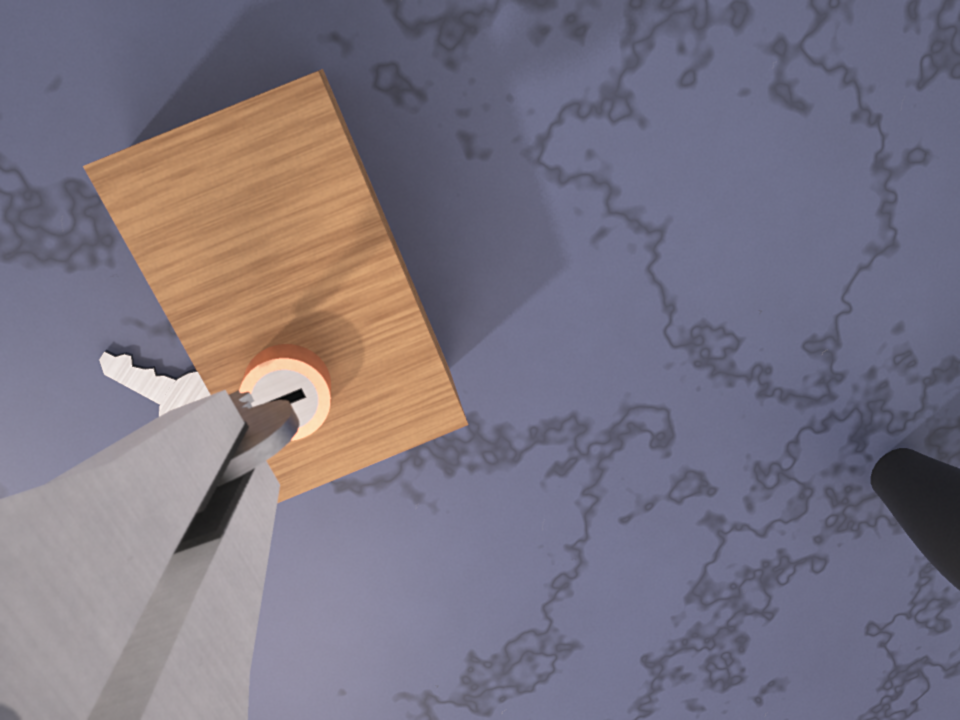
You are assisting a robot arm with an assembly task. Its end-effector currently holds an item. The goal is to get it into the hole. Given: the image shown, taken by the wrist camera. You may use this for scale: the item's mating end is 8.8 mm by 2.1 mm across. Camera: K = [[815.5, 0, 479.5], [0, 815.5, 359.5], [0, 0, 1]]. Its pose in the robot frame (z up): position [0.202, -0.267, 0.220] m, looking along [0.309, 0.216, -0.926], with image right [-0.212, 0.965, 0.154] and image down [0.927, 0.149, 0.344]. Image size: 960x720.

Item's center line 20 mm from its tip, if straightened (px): (222,437)
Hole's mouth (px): (284,400)

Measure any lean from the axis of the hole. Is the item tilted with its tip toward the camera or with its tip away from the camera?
It's tilted 8° with its tip away from the camera.

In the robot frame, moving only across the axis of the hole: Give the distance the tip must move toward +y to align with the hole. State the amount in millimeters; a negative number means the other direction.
10.1
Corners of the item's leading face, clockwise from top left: (227,395), (239,389), (243,398), (232,403)
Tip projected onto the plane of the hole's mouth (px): (239,385)

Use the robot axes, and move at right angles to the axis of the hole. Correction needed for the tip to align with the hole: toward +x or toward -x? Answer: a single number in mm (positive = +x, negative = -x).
2.1

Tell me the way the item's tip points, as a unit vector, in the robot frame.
[0.13, -0.07, -0.99]

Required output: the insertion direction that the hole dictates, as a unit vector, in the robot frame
[0.00, 0.00, -1.00]
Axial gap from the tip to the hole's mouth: 6.4 mm

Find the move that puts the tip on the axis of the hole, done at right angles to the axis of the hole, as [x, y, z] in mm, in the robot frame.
[2.1, 10.1, 0.0]

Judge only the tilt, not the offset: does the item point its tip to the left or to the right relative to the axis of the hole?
Left

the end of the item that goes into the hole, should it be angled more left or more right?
right
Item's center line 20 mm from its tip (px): (232,426)
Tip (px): (235,396)
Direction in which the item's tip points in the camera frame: [-0.25, -0.23, 0.94]
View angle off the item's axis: 16 deg

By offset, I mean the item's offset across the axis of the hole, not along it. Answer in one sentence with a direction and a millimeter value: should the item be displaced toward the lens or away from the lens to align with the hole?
It should be displaced 1.2 mm away from the lens.
